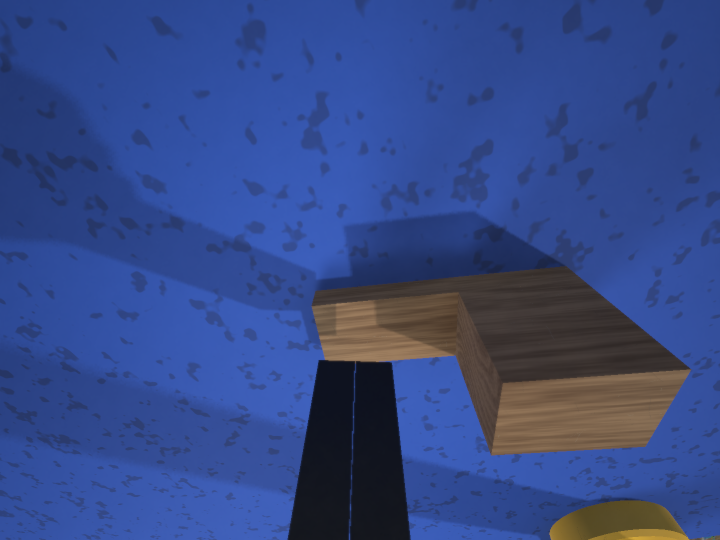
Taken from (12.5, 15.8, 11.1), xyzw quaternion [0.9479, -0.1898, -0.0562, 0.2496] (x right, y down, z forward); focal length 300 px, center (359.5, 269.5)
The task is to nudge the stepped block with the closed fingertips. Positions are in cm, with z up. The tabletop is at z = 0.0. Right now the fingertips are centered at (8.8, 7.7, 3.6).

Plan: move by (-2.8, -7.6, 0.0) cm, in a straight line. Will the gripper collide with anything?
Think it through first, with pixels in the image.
Path of the gripper's tip: (354, 379) to (363, 491)
Height above the table: 3.6 cm to 3.6 cm
Nothing is in the way.
Answer: No.

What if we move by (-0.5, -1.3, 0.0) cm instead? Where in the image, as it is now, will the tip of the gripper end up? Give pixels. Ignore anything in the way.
(355, 403)

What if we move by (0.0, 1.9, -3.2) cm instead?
(338, 290)

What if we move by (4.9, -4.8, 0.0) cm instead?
(513, 423)
